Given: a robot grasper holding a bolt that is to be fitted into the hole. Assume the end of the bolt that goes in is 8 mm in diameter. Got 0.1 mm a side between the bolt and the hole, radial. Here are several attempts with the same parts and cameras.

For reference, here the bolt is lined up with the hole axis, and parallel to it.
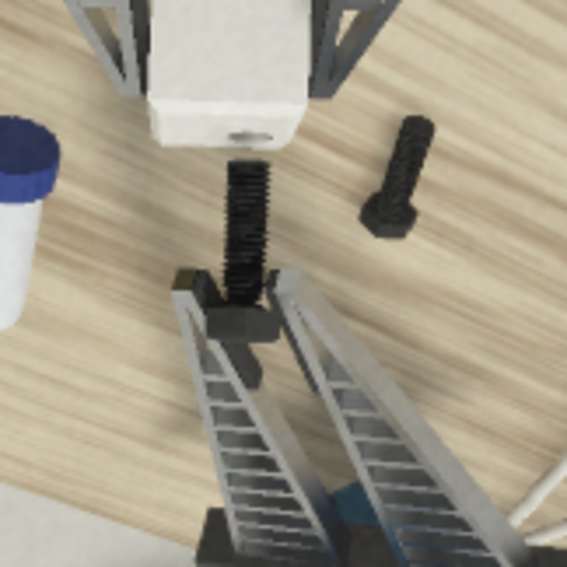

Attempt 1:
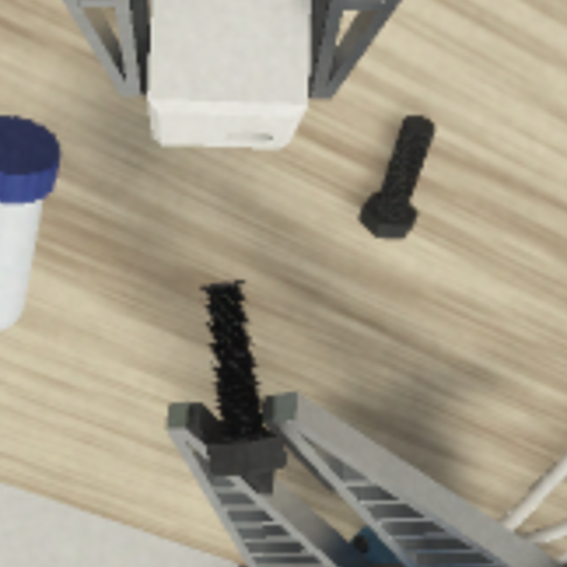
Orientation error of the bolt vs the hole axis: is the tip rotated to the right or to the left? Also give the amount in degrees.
left, 10 deg
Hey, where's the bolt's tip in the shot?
(222, 283)

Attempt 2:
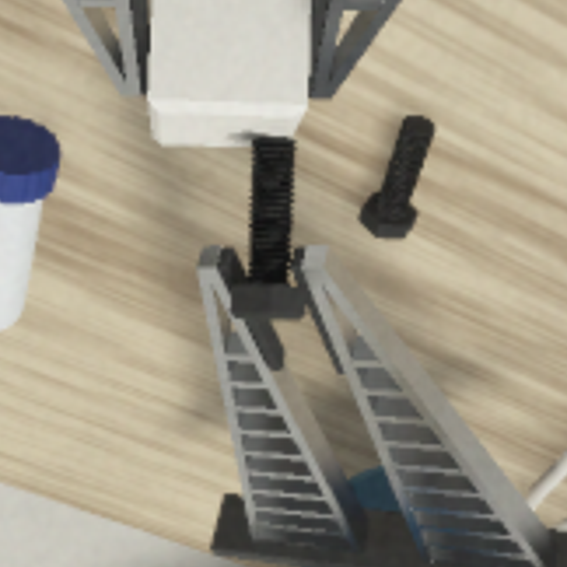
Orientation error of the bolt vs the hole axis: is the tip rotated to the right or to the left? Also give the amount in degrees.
0 deg
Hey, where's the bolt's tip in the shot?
(274, 140)

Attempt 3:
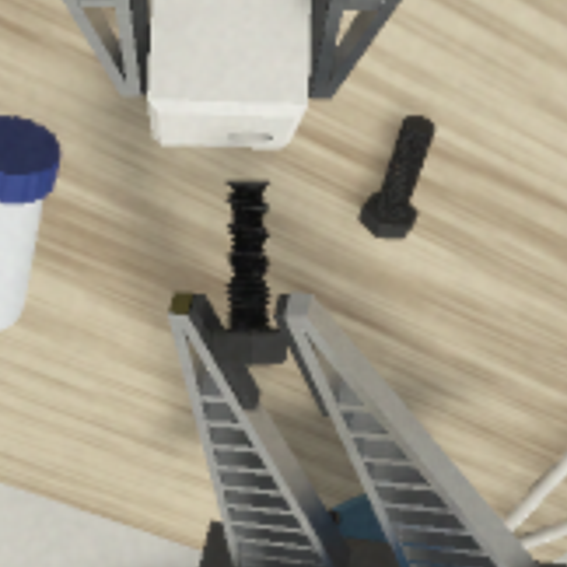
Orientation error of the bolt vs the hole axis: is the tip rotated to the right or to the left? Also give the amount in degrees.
left, 3 deg
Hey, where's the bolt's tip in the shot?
(247, 180)

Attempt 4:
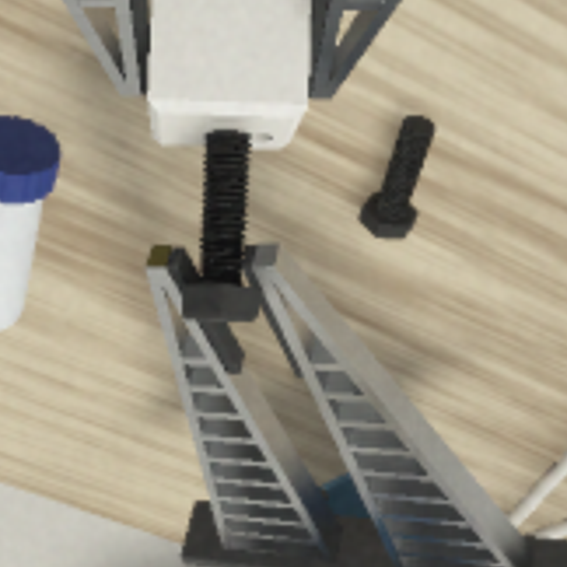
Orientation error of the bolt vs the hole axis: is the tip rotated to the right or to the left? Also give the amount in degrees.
0 deg
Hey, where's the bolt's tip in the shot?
(228, 134)

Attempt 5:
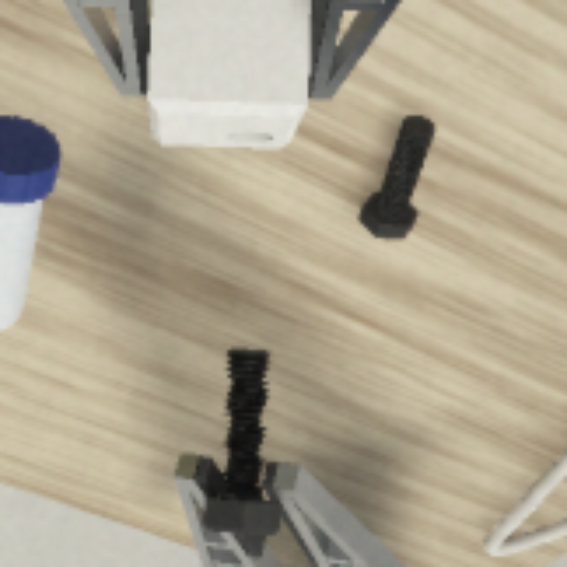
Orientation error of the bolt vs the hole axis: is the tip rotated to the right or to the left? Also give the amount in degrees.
0 deg
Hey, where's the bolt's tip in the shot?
(249, 351)

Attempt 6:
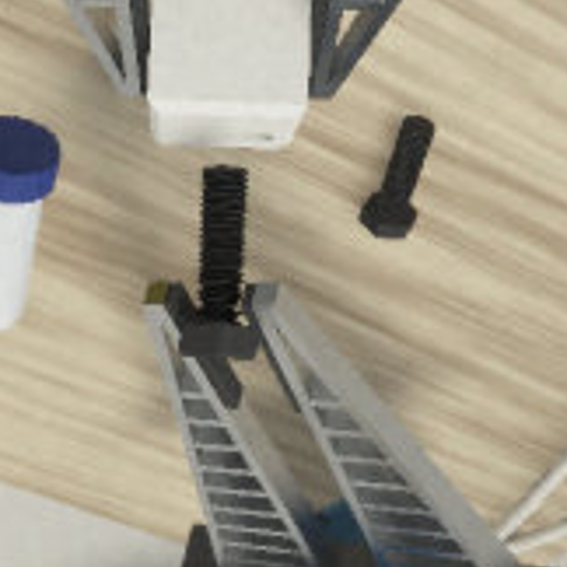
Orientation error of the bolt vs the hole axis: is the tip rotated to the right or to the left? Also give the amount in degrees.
0 deg
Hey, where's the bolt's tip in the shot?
(225, 169)

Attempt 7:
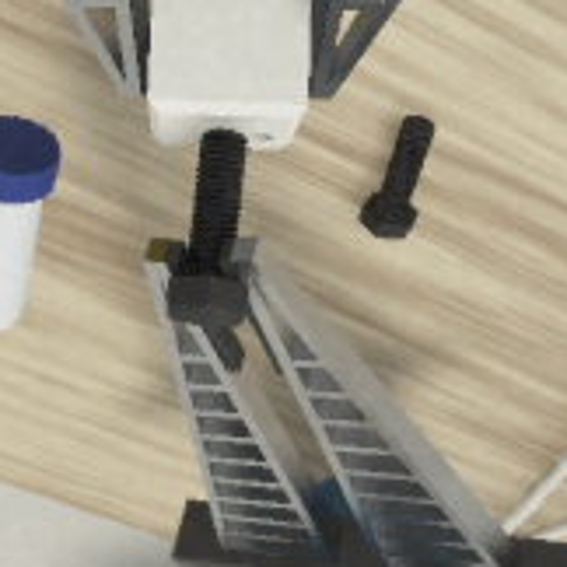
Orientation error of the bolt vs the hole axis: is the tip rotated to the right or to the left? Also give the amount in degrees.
right, 3 deg
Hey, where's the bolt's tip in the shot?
(224, 137)
